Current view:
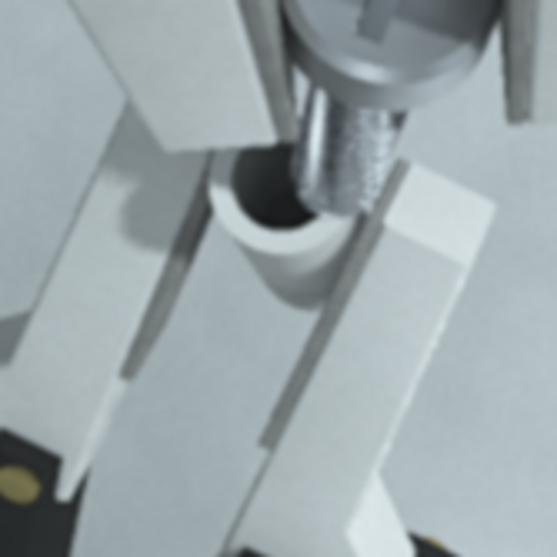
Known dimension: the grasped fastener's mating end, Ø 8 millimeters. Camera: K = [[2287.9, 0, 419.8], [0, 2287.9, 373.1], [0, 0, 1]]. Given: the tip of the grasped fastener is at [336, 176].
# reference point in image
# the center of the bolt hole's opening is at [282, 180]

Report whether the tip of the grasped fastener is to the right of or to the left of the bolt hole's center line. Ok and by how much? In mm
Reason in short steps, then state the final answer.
Tip at [336, 176], bolt hole at [282, 180]
Gap along the axis ≈ 0.8 mm
Pushed straight in, it lands at [336, 177]
Its miss has a component of 54.2 px to the right
Scale that way ≈ 11.56 px/mm
Offset = 54.2 / 11.56 = 4.7 mm
So: Right, 4.7 mm

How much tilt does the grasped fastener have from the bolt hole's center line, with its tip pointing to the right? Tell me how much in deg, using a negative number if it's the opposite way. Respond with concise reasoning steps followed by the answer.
Tip at [336, 176]
30 mm back along its center line: [368, 61]
If it were straight, that would be at [313, 104]
The difference has a component of 55.1 px to the right
At about 13.66 px/mm, that's 55.1 / 13.66 = 4.0 mm
Its rear end leans asin(4.0 / 30) = 8° that way, so its tip points to the left
So: -8

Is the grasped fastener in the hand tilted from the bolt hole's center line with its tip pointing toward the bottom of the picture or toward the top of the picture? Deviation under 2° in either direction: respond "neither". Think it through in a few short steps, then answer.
Tip at [336, 176]
30 mm back along its center line: [368, 61]
If it were straight, that would be at [313, 104]
The difference has a component of 44.8 px toward the top of the picture
At about 13.46 px/mm, that's 44.8 / 13.46 = 3.3 mm
Its rear end leans asin(3.3 / 30) = 6° that way, so its tip points toward the bottom of the picture
So: Down

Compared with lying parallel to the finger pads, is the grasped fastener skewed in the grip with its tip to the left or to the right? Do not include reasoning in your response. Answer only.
Left

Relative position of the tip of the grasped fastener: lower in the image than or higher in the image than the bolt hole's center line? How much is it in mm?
Higher, 0.2 mm

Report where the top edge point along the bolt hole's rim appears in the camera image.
[283, 128]

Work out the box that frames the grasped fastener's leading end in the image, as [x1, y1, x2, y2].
[292, 133, 380, 219]

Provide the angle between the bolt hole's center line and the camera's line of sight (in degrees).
11°

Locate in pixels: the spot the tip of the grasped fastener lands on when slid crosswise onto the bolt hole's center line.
[282, 178]
